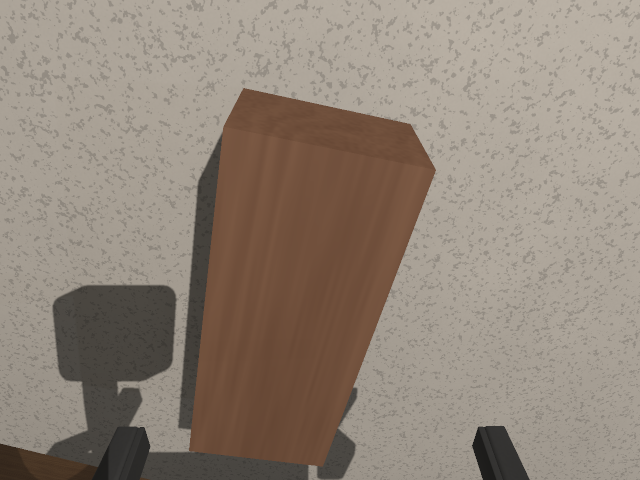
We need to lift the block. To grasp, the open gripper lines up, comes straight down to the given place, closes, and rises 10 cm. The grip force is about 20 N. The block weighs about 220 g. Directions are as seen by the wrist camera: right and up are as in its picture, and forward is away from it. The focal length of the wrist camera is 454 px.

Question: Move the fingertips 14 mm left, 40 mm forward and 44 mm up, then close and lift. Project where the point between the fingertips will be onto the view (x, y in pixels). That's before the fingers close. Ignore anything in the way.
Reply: (278, 275)

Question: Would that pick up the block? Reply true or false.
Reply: true

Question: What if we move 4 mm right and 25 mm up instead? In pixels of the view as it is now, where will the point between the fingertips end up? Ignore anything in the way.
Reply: (326, 353)

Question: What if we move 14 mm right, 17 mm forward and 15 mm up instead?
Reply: (356, 368)

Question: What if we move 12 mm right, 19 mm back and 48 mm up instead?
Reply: (358, 279)

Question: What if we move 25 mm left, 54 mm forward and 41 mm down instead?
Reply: (255, 478)

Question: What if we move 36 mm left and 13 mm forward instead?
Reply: (201, 418)

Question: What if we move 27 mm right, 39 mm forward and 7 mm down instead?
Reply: (383, 409)

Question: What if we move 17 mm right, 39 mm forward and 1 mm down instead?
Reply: (358, 393)
